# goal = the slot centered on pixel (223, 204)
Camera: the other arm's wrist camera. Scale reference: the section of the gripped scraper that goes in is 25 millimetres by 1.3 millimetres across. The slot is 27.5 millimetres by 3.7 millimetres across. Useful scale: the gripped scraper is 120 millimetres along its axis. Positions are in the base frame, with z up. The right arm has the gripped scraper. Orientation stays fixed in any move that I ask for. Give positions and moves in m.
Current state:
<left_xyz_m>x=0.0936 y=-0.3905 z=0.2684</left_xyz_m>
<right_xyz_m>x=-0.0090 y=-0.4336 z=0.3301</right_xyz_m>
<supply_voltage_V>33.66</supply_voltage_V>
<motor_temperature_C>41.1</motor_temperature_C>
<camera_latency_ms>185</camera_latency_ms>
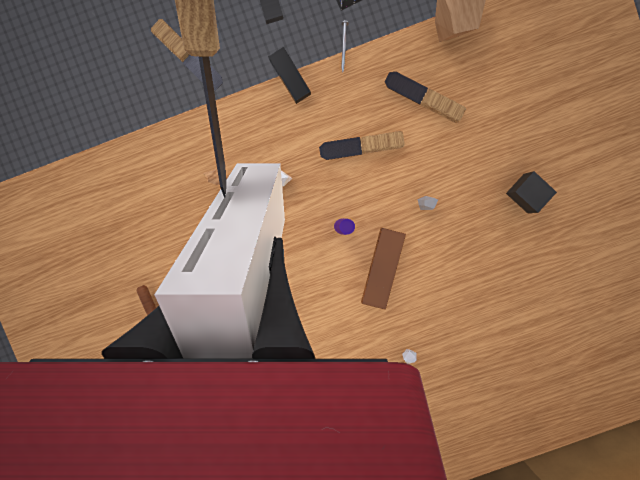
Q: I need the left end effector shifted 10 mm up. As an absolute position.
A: x=0.0936 y=-0.3905 z=0.2784
